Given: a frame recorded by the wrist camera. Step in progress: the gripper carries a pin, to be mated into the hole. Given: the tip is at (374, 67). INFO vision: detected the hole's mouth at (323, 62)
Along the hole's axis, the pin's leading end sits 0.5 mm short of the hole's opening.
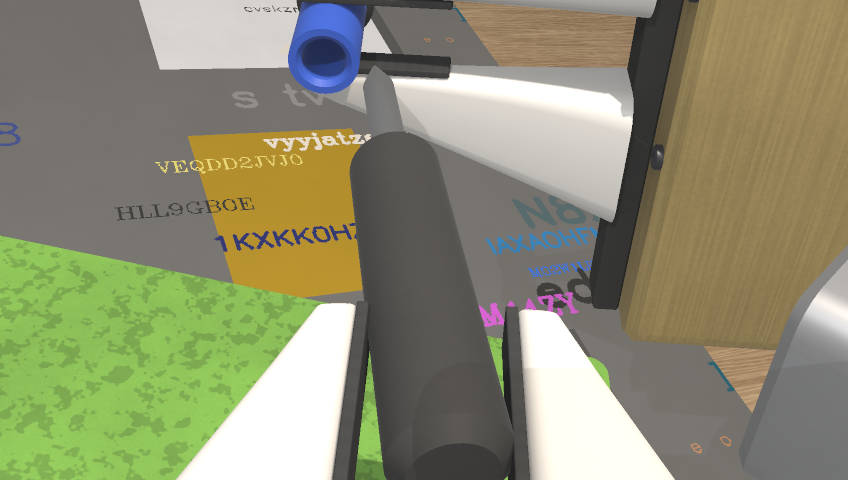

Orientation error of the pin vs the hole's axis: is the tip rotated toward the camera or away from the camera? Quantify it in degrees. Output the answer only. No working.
away, 3°

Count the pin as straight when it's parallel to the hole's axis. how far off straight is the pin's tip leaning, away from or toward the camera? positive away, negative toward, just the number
+3°

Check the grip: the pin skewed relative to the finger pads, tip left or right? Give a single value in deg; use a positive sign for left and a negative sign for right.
9

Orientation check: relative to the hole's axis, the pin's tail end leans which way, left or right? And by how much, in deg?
right, 7°

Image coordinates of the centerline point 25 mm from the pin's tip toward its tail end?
(387, 134)

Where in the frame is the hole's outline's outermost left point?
(301, 58)

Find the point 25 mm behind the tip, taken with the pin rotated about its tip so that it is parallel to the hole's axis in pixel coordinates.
(367, 139)

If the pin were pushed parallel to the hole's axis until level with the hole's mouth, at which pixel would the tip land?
(374, 66)

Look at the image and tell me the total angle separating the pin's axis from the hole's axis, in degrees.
8°
